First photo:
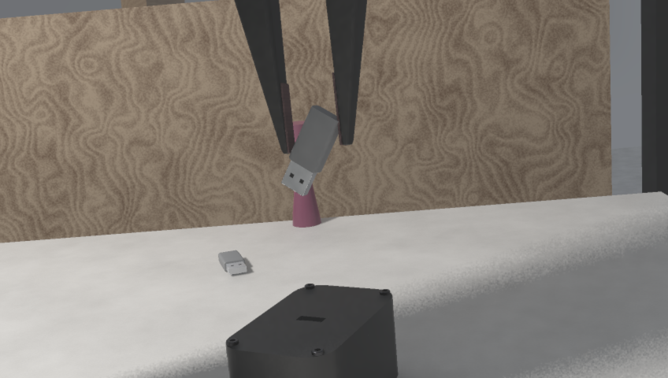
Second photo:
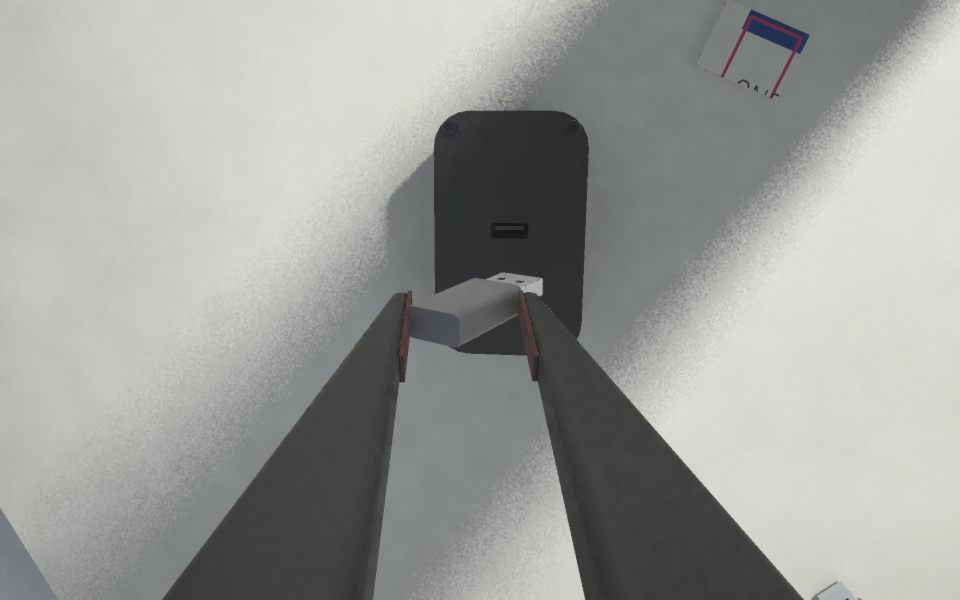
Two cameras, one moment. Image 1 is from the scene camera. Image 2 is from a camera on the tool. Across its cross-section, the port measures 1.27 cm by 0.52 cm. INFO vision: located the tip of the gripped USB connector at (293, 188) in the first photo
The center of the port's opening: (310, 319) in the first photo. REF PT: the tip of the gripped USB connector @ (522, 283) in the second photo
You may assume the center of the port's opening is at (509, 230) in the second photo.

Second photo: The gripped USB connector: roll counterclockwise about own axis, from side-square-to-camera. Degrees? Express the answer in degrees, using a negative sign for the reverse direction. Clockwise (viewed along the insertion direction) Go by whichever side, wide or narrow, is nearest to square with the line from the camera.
-30
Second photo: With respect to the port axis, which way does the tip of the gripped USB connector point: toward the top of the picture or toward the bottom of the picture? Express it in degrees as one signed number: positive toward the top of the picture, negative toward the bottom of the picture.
+5
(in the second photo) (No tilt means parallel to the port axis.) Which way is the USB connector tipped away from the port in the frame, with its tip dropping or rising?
rising
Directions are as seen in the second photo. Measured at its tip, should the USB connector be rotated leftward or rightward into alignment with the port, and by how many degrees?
Leftward, 29°
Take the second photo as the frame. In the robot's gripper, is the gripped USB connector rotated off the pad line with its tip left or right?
right
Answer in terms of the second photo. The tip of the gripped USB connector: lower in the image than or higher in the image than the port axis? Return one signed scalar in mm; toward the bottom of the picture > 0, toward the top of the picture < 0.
+6.8
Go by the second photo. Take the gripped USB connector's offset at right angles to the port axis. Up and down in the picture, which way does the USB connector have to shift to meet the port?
Up
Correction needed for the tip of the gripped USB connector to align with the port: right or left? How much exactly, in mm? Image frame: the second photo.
left, 6.2 mm
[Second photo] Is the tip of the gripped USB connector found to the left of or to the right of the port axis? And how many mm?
right, 6.2 mm
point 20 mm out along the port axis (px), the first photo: (307, 276)
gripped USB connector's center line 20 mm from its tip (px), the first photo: (311, 149)
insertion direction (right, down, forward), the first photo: [0.08, 0.97, 0.21]
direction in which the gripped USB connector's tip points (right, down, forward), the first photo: [-0.40, 0.86, 0.31]
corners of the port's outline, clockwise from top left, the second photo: (490, 222), (528, 223), (528, 238), (490, 238)
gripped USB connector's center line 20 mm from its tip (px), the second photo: (478, 304)
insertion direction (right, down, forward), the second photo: [0.10, -0.22, 0.97]
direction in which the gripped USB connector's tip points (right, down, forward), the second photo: [0.56, -0.27, 0.78]
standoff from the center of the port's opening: 57.6 mm
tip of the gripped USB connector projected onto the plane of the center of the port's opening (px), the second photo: (527, 251)
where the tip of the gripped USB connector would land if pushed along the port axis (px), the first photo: (305, 312)
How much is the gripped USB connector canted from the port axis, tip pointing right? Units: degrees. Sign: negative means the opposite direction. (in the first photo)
-28
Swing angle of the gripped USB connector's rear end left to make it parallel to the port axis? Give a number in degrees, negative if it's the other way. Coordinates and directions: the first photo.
+28
